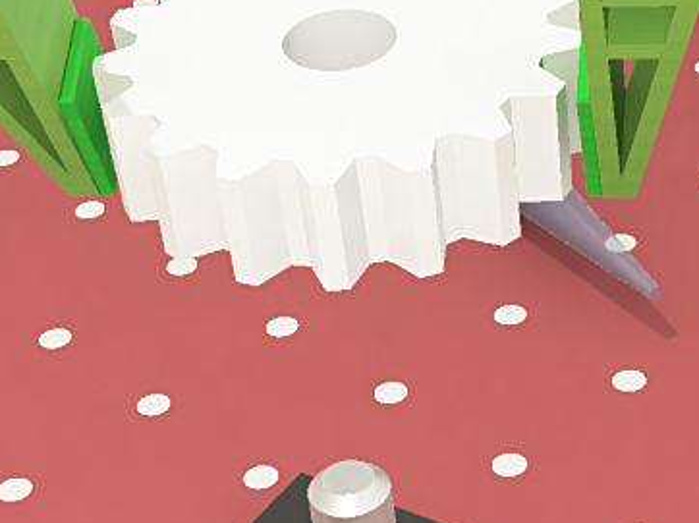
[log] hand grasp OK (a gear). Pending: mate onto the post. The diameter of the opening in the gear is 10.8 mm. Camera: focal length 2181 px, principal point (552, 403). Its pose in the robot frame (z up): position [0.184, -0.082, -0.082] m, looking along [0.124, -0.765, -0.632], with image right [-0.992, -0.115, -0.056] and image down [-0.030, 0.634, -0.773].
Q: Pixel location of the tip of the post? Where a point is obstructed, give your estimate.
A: (347, 477)
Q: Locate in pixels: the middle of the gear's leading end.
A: (353, 142)
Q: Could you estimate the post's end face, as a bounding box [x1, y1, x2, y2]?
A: [320, 460, 374, 495]
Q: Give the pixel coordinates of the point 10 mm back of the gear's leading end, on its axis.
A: (341, 53)
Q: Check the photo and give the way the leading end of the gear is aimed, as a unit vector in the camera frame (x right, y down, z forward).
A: [0.05, 0.75, 0.66]
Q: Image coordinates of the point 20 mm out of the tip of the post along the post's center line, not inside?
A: (324, 328)
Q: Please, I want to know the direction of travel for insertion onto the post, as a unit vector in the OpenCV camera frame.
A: [0.06, 0.77, 0.63]
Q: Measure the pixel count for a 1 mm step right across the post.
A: 9.4
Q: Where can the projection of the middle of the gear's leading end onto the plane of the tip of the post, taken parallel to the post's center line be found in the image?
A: (395, 457)
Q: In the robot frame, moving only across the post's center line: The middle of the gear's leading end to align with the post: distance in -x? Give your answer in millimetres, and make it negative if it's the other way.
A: -4.6
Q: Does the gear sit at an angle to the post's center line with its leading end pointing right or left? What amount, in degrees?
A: 0 degrees
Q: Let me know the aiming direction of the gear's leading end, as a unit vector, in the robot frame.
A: [0.01, -0.04, -1.00]
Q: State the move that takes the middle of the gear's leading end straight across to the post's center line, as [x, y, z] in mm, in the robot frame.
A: [4.6, 3.6, 0.0]
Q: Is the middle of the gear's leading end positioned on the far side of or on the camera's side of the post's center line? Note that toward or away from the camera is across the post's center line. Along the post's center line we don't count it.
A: Far side
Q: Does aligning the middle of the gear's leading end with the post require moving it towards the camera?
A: Yes
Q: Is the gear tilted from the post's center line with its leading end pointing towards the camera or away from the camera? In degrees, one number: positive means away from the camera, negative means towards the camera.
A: 2
